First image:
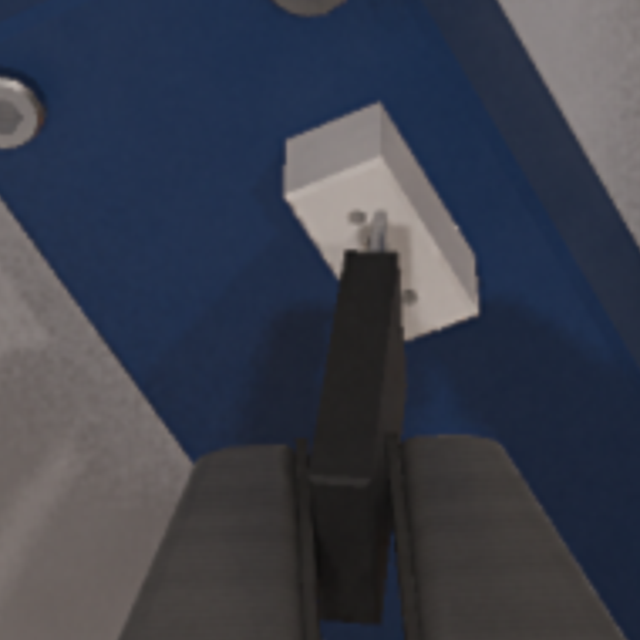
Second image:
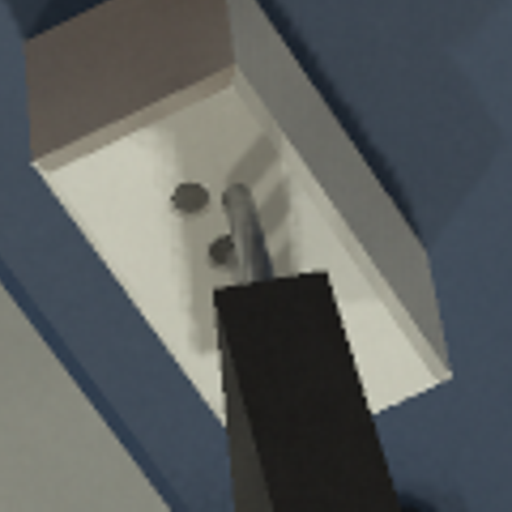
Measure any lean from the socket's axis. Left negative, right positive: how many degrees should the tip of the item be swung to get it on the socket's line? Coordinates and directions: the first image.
-5.6°
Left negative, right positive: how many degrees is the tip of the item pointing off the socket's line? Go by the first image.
5.6°
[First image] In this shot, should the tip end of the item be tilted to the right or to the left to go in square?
It should be tilted to the left.
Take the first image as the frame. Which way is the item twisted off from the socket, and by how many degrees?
Clockwise, 24.1°
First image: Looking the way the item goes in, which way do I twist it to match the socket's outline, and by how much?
Counterclockwise, 24.1°
